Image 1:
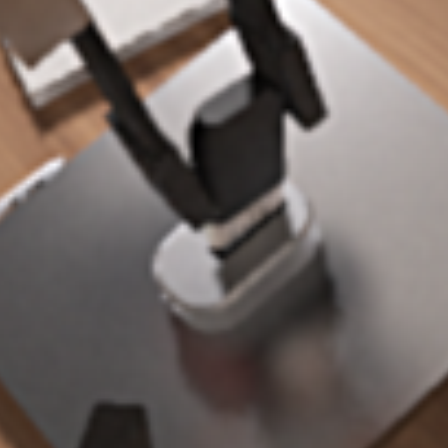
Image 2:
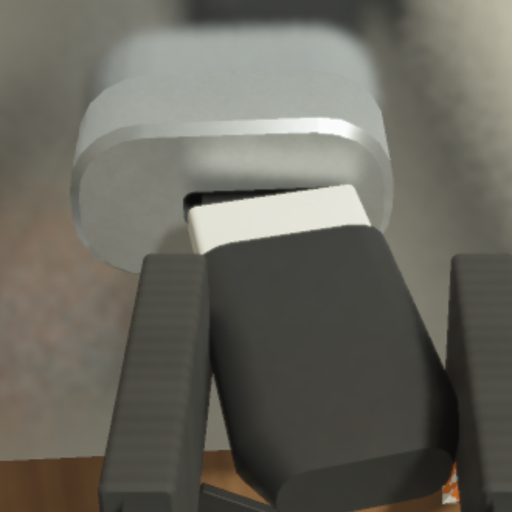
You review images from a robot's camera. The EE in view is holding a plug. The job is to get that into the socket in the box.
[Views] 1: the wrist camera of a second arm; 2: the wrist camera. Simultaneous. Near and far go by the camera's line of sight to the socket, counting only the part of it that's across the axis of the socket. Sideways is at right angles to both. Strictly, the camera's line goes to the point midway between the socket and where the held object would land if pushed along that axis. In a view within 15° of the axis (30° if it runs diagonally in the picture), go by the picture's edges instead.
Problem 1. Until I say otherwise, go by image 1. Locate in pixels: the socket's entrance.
[248, 226]
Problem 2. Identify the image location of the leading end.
[245, 219]
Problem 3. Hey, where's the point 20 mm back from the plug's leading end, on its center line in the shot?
[240, 170]
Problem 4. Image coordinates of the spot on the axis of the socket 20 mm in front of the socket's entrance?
[232, 186]
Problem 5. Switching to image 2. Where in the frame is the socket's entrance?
[270, 206]
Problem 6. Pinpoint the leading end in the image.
[272, 209]
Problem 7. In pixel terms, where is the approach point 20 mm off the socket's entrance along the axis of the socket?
[273, 308]
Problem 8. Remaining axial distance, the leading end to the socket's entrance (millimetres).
2 mm
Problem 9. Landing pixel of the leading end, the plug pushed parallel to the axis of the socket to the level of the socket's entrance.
[272, 200]
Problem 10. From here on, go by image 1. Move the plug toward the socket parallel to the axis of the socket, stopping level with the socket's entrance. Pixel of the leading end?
[246, 222]
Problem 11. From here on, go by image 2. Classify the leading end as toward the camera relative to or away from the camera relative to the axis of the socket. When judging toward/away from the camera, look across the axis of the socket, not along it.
Toward
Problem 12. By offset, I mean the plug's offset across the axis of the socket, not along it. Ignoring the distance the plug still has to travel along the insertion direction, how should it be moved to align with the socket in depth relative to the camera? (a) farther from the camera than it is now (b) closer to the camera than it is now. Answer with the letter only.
a
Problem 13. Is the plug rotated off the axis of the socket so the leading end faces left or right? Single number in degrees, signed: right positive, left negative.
-10
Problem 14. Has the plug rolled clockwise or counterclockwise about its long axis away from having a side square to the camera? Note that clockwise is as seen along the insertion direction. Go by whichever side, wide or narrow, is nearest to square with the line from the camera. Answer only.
Clockwise
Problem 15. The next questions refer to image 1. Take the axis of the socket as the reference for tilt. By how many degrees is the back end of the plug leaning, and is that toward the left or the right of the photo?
10°, toward the right.
